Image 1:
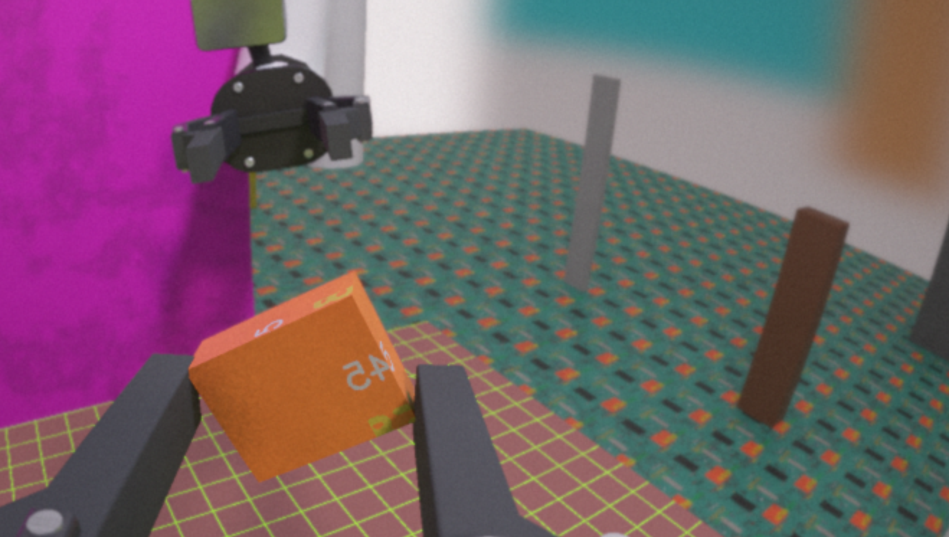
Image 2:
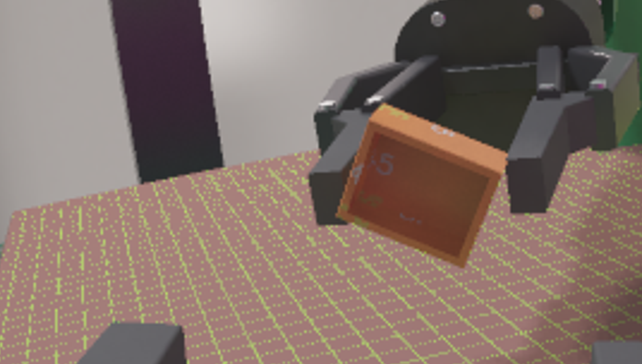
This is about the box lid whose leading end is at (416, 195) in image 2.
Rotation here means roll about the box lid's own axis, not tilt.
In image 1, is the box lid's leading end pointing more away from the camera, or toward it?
Away
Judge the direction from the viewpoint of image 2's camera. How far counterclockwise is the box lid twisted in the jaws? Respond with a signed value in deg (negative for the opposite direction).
-27
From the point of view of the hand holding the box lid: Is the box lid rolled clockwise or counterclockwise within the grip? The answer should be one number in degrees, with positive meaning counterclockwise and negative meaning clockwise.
27
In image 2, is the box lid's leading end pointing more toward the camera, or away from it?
Toward
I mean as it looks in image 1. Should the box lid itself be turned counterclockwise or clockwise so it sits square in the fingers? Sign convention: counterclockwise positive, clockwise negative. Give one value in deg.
-27
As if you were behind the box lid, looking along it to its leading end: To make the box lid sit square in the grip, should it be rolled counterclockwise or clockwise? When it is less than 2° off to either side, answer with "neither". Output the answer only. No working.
Clockwise
